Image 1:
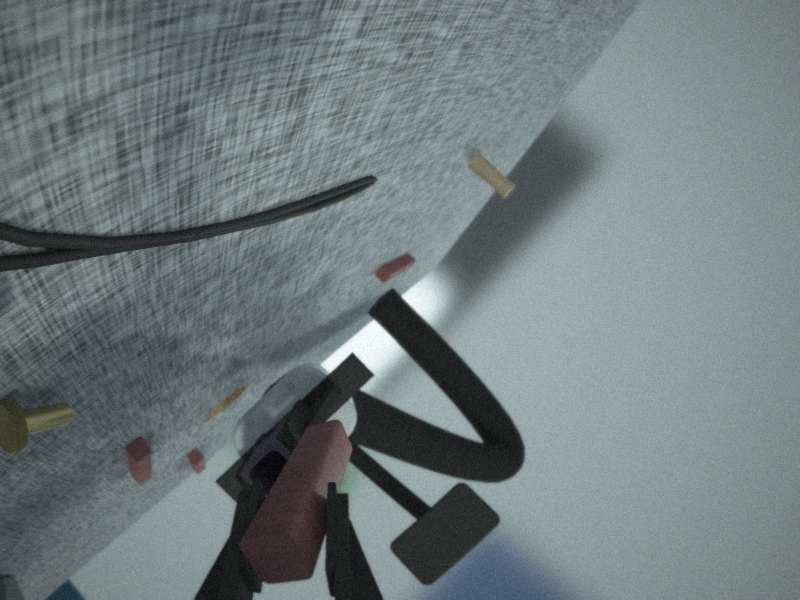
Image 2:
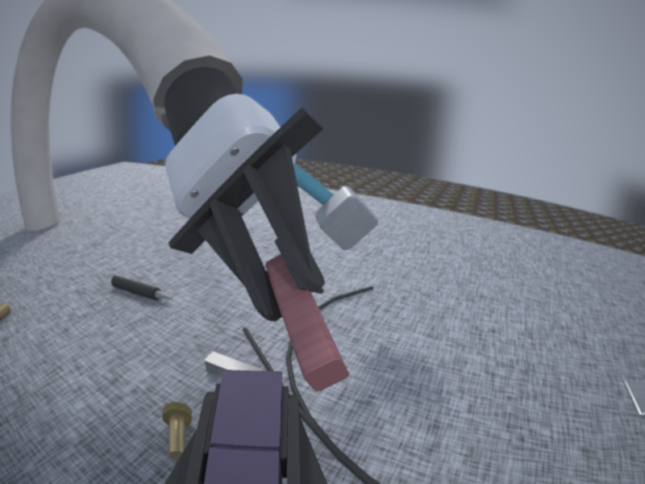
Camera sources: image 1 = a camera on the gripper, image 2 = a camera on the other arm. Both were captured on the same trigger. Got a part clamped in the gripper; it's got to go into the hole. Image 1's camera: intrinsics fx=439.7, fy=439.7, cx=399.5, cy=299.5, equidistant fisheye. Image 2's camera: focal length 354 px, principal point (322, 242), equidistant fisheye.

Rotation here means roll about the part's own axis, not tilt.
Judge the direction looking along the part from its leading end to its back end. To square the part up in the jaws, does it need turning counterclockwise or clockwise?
Counterclockwise
